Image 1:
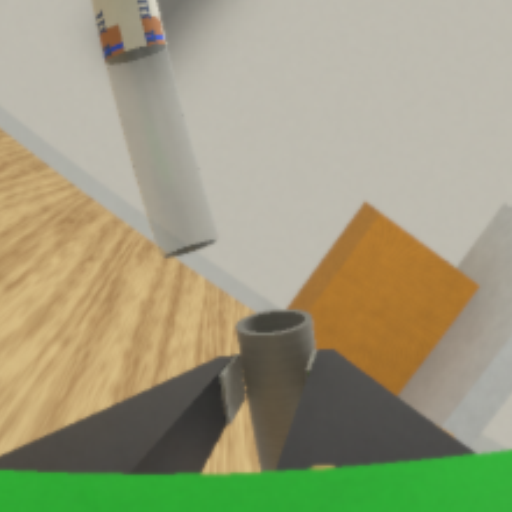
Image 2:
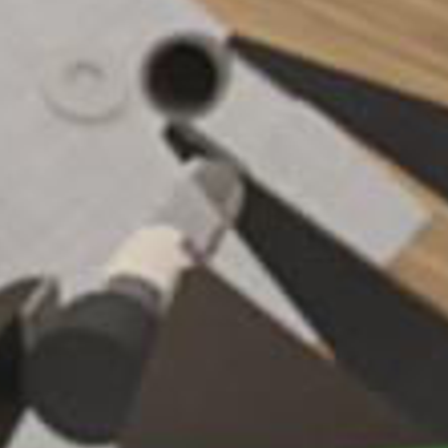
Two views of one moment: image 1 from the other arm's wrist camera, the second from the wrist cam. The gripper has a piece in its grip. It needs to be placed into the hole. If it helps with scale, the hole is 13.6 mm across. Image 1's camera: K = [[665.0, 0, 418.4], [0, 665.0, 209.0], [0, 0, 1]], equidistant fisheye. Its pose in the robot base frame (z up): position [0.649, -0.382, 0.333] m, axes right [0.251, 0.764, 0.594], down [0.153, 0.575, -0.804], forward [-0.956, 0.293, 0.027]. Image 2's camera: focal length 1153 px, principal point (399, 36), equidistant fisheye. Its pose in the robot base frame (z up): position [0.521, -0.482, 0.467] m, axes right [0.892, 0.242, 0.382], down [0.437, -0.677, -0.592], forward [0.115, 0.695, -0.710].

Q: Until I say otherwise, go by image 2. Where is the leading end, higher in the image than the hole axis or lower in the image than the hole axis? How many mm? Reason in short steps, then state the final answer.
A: Leading end at (208, 191), hole at (183, 77)
Gap along the axis ≈ 20.4 mm
Pushed straight in, it lands at (212, 175)
Its miss has a component of 98.3 px down in the image
Scale that way ≈ 5.4 px/mm
Offset = 98.3 / 5.4 = 18.2 mm
Final answer: 18.2 mm lower
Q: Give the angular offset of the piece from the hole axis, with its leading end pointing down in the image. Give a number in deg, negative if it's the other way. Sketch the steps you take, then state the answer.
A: Leading end at (208, 191)
50 mm back along its center line: (140, 299)
If it were straight, that would be at (191, 249)
The difference has a component of 52.0 px down in the image
At about 7.73 px/mm, that's 52.0 / 7.73 = 6.7 mm
Its tail end leans asin(6.7 / 50) = 8° that way, so its leading end points up in the image
Final answer: -8
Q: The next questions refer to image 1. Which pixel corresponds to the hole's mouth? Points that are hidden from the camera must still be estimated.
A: (273, 321)
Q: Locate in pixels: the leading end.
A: (190, 248)
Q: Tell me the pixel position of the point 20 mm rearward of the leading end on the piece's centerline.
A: (159, 145)
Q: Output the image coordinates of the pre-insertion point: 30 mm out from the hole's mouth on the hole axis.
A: (257, 182)
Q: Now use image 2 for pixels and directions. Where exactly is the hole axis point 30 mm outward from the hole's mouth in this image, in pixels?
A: (171, 86)
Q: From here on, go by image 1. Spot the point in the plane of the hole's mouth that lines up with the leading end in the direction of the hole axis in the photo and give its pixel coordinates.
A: (206, 350)
